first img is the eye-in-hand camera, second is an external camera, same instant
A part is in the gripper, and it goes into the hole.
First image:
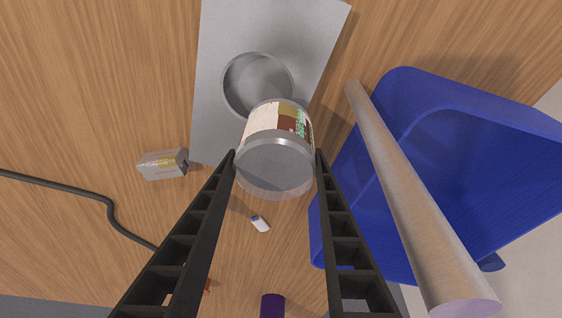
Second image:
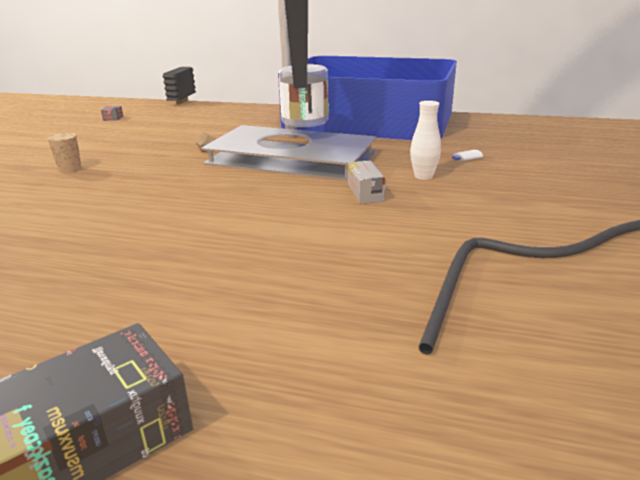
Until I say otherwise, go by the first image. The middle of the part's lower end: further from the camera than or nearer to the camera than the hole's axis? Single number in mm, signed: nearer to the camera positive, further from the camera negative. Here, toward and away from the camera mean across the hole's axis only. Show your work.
The first image: leading end at [279, 127], hole at [257, 92]
The second image: leading end at [305, 121], hole at [284, 140]
Let g be the gap along the axis, d the offset away from the first image's camera, and s the offset to the right in the first image
s ≈ 19.5 mm
In the first image it looks 17.6 mm out along the axis: 0.41 g + 0.9 d - 0.13 s = 17.6
In the second image it looks 17.4 mm out along the axis: 0.96 g - 0.09 d + 0.28 s = 17.4
Solving: g = 13.9 mm, d = 16.0 mm
Final answer: -16.0

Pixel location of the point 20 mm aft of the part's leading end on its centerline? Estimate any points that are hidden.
[277, 143]

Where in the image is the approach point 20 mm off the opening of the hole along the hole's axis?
[253, 104]

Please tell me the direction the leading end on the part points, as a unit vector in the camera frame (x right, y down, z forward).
[0.04, -0.62, 0.78]

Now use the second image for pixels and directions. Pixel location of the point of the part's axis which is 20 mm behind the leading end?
[304, 100]

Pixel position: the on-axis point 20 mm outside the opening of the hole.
[283, 119]

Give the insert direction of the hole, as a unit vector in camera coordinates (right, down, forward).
[0.02, 0.88, 0.47]

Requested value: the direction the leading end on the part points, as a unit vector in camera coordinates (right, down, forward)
[0.03, 0.88, 0.47]

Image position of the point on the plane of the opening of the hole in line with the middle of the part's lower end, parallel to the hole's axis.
[305, 135]

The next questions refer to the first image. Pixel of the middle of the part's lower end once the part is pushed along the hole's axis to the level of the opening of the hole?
[280, 117]

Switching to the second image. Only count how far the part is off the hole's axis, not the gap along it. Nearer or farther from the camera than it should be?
farther

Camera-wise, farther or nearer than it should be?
Farther
